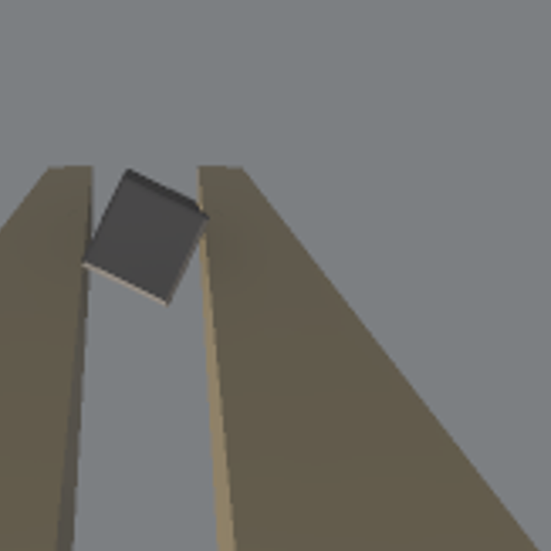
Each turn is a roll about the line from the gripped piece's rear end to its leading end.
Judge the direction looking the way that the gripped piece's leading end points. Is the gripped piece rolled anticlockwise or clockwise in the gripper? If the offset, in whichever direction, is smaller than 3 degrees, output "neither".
Clockwise

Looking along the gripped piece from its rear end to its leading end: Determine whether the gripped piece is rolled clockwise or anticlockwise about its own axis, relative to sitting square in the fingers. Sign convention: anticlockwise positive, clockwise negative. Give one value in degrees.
-25.8

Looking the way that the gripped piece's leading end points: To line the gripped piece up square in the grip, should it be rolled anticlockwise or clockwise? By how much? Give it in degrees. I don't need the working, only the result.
25.8 degrees anticlockwise

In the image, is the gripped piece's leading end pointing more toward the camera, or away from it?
Away

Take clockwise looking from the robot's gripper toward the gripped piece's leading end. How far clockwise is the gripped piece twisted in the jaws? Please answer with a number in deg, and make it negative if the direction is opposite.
+25.8
